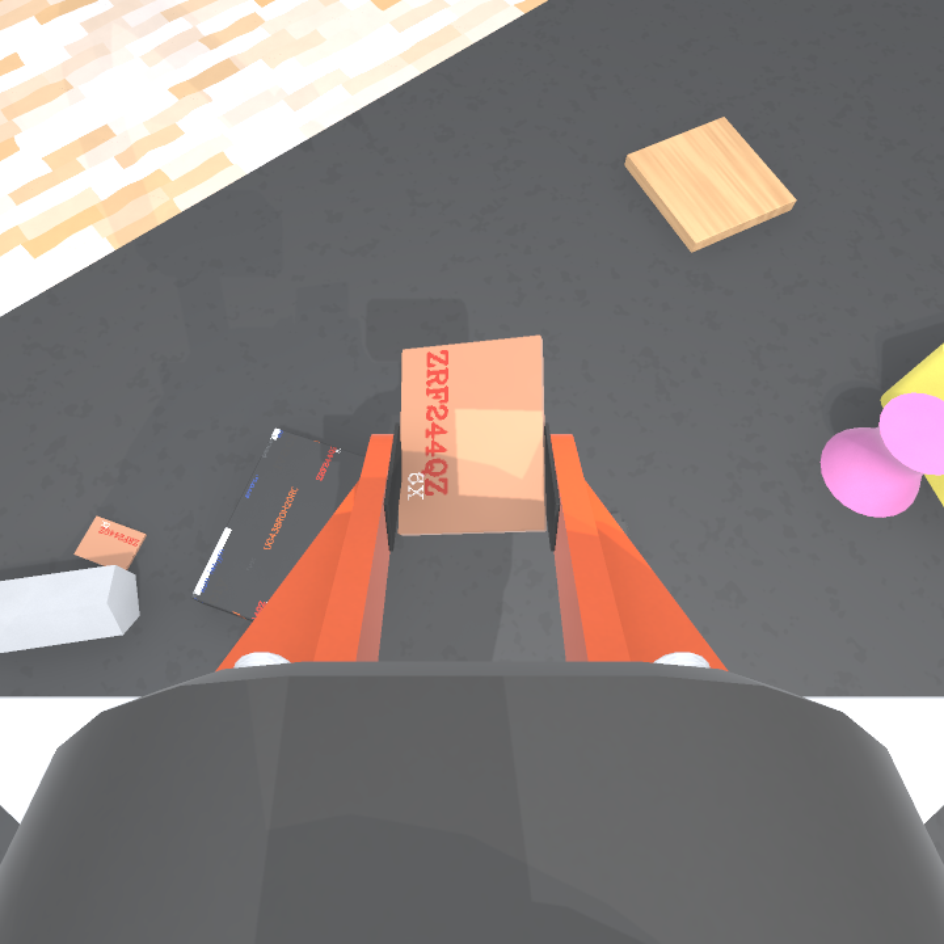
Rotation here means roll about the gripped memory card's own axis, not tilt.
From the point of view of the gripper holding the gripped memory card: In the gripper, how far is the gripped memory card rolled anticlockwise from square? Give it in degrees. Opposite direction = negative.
15
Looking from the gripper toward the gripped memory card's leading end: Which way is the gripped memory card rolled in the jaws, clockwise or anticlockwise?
Anticlockwise
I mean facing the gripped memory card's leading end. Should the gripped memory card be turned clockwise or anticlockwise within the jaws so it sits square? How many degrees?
Anticlockwise, 15 deg
